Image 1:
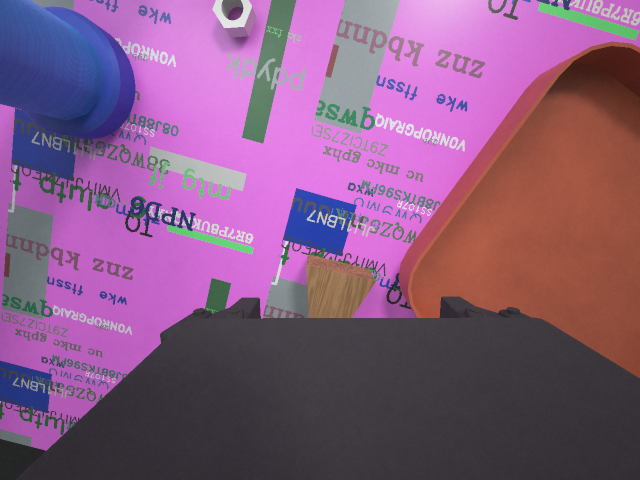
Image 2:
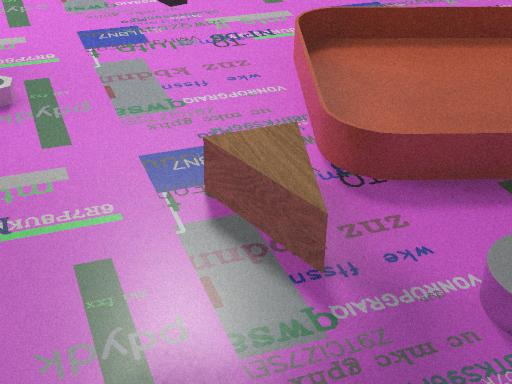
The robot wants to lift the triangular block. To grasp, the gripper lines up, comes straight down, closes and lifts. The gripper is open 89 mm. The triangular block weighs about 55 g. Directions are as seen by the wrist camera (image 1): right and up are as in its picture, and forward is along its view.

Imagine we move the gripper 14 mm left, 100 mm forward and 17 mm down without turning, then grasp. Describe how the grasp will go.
It's held firmly, and lifts cleanly.

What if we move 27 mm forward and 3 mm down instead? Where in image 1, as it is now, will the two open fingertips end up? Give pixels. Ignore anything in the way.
(270, 310) and (420, 310)

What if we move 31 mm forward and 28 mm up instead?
(271, 258) and (418, 256)

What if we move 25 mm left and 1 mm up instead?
(210, 315) and (388, 315)

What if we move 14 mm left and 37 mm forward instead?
(250, 301) and (392, 301)

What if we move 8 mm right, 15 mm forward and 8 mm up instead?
(281, 295) and (443, 295)

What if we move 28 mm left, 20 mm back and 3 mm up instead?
(185, 324) and (392, 324)

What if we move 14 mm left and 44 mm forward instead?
(254, 299) and (389, 298)
